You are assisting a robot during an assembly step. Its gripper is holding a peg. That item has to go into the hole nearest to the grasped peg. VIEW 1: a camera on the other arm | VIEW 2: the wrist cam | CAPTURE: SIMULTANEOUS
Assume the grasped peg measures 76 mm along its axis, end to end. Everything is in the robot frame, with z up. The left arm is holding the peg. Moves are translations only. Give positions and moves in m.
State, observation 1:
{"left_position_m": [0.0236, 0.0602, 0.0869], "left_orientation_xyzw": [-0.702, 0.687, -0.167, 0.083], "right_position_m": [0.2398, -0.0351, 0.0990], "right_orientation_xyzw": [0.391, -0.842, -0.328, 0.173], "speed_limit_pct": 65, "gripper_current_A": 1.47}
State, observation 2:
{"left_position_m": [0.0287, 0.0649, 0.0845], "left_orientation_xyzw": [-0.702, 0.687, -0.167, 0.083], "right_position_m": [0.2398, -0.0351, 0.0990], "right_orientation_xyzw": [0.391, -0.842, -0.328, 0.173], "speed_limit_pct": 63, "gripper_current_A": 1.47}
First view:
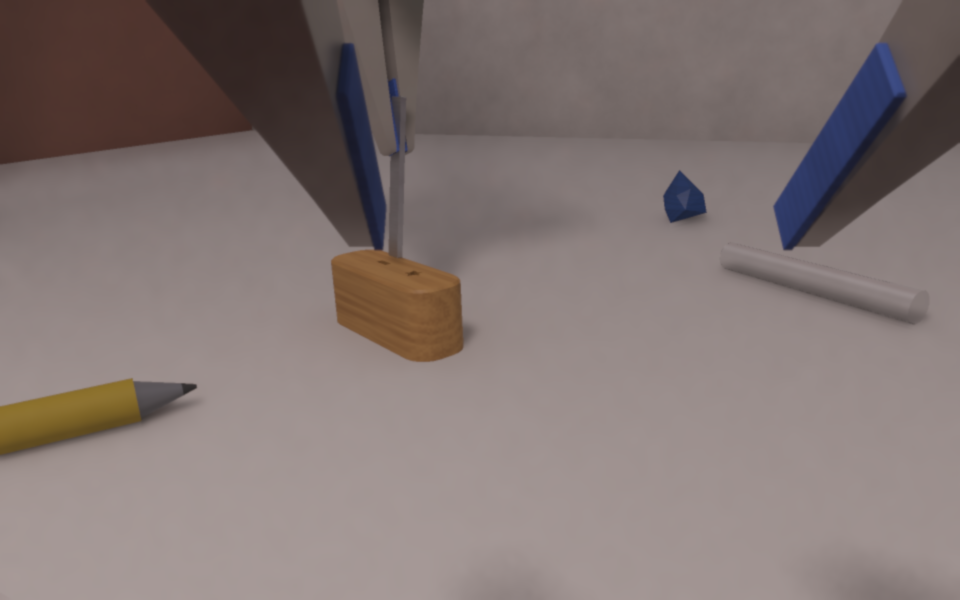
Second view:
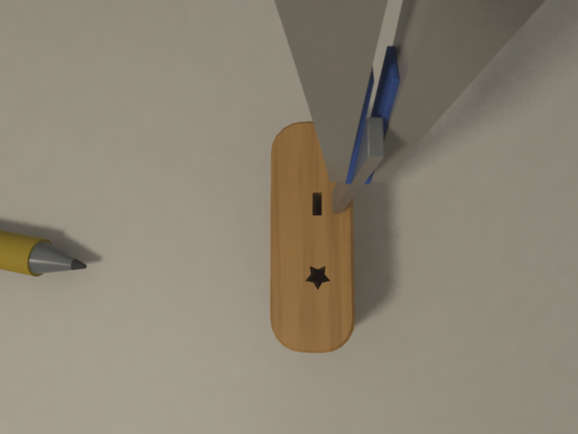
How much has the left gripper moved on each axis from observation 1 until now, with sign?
[0.0051, 0.0047, -0.0024]
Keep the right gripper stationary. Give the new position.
[0.2398, -0.0351, 0.0990]
